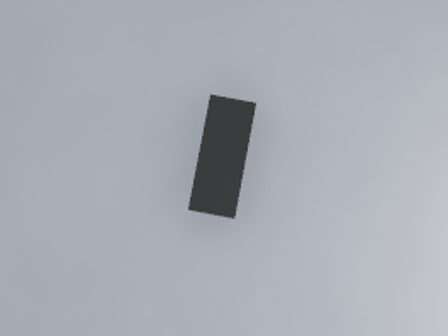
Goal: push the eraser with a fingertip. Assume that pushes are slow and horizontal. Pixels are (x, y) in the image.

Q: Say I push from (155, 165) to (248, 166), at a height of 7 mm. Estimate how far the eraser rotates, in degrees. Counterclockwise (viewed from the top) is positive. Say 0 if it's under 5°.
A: 54
